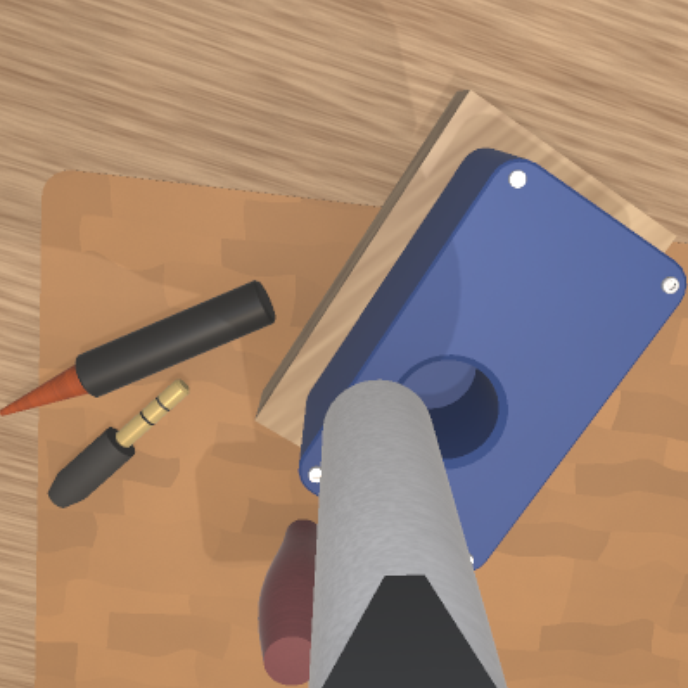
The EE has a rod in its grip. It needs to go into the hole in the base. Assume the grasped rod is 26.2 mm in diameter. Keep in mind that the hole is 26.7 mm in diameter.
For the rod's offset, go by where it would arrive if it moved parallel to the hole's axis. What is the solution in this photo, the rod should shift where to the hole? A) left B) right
B
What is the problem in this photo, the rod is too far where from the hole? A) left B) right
A
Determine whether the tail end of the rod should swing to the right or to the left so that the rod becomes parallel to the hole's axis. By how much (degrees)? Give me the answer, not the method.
0.0°
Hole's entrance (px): (447, 413)
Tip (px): (377, 431)
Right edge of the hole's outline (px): (499, 401)
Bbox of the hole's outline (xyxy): [395, 362, 500, 461]
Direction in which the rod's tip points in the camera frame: [-0.06, -0.28, 0.96]
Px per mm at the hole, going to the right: 4.0
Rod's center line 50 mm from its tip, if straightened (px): (388, 528)
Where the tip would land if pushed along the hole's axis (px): (375, 416)
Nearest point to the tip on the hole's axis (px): (453, 428)
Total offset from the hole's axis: 0.018 m
